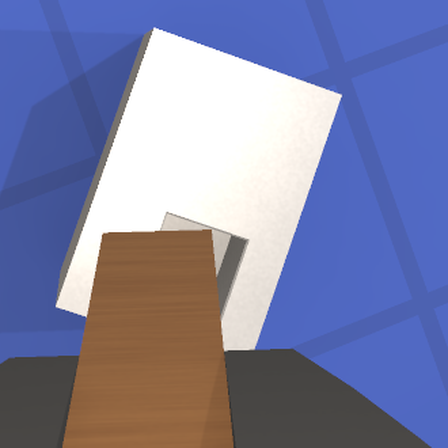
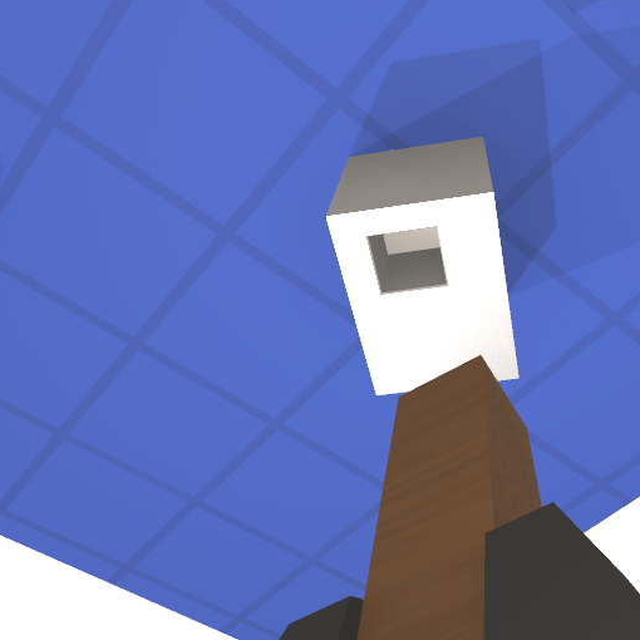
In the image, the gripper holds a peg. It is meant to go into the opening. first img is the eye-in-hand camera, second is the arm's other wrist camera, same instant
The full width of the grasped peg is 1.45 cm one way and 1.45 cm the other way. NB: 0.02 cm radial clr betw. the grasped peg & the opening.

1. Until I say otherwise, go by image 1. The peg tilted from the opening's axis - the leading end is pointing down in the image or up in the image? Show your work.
Leading end at [158, 282]
30 mm back along its center line: [154, 395]
If it were straight, that would be at [177, 339]
The difference has a component of 57.2 px down in the image
At about 9.43 px/mm, that's 57.2 / 9.43 = 6.1 mm
Its rear end leans asin(6.1 / 30) = 12° that way, so its leading end points up in the image
=> Up
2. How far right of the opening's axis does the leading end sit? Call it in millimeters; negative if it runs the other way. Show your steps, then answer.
Leading end at [158, 282], opening at [193, 267]
Gap along the axis ≈ 41.2 mm
Pushed straight in, it lands at [142, 234]
Its miss has a component of 50.6 px left
Scale that way ≈ 5.73 px/mm
Offset = 50.6 / 5.73 = 8.8 mm
=> -8.8
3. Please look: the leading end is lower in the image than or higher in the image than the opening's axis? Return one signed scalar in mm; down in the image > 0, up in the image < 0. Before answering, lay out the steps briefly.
Leading end at [158, 282], opening at [193, 267]
Gap along the axis ≈ 41.2 mm
Pushed straight in, it lands at [142, 234]
Its miss has a component of 34.3 px up in the image
Scale that way ≈ 5.76 px/mm
Offset = 34.3 / 5.76 = 6.0 mm
=> -6.0
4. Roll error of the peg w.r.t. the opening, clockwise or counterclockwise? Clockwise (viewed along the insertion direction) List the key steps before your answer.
Across its leading end, its midline runs from [104, 283] to [212, 280]
Matched to the opening, that would run from [107, 265] to [209, 299]
So it's rolled about 21° counterclockwise
=> Counterclockwise
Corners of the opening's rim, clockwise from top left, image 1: [167, 213], [247, 240], [219, 321], [139, 295]
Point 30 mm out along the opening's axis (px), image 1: [213, 306]
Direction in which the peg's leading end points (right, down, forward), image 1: [-0.03, -0.19, 0.98]
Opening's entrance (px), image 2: [408, 261]
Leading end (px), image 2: [463, 412]
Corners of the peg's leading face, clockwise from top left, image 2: [398, 396], [480, 354], [527, 428], [446, 468]
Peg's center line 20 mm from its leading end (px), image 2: [464, 513]
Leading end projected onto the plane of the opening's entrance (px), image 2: [456, 265]
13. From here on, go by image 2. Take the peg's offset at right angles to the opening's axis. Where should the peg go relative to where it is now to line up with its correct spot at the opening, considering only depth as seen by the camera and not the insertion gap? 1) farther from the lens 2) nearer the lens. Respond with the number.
2
